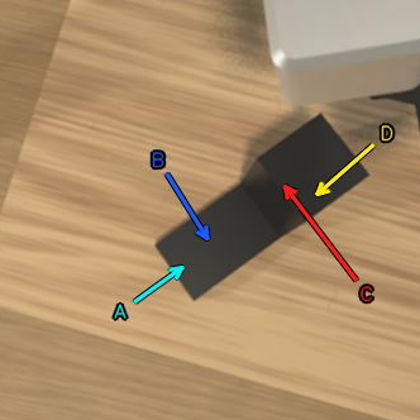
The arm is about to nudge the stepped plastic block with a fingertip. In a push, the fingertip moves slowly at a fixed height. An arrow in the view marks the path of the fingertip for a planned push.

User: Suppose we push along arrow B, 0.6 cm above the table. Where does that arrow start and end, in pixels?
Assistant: From [167, 174] to [207, 238]

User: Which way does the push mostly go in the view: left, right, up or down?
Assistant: down

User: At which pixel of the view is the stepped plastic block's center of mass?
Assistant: [280, 194]

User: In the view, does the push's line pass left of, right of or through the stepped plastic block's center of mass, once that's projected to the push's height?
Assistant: Left of it

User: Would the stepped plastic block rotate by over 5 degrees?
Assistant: Yes
